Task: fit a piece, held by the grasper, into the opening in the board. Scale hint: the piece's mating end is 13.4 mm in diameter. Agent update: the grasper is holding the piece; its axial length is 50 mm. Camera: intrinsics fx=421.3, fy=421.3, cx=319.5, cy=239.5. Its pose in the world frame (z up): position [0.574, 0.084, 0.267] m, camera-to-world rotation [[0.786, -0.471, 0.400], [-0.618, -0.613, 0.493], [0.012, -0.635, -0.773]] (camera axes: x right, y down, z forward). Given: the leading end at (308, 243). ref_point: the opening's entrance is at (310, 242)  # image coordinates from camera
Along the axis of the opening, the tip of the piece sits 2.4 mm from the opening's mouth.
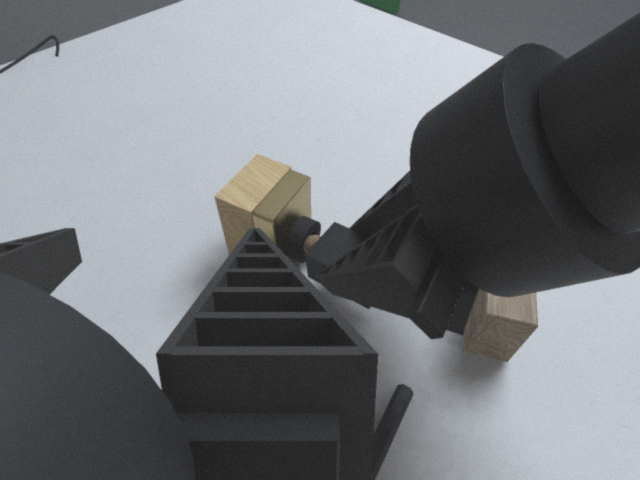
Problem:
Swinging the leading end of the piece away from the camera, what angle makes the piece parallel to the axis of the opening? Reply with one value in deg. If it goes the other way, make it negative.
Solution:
-8
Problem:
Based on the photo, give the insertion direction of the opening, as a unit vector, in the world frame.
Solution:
[-0.40, 0.92, 0.00]
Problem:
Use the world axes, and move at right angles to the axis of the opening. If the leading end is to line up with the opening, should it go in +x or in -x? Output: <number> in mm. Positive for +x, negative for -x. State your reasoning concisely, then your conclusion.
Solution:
Move down in the image ≈ -0.8 mm, along [-0.75, -0.32, -0.57]
Move away from the camera ≈ 9.8 mm, along [0.53, 0.23, -0.82]
x: -0.8 × -0.75 + 9.8 × 0.53 = 5.8 mm
Answer: 5.8
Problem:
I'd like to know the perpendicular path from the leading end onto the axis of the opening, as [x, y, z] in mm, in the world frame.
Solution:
[5.7, 2.5, -7.6]
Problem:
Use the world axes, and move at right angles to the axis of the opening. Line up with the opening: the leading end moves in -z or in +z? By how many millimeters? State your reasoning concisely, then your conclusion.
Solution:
Move down in the image ≈ -0.8 mm, along [-0.75, -0.32, -0.57]
Move away from the camera ≈ 9.8 mm, along [0.53, 0.23, -0.82]
z: -0.8 × -0.57 + 9.8 × -0.82 = -7.6 mm
Answer: -z, 7.6 mm
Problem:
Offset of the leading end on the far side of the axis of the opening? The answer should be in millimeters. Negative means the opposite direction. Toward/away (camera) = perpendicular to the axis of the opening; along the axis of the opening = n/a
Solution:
-9.8
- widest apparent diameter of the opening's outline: 23 px
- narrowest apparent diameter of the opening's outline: 7 px
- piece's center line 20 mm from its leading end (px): (336, 256)
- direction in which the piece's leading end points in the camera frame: [-0.82, -0.39, 0.43]
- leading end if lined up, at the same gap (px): (313, 243)
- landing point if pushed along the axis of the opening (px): (305, 241)
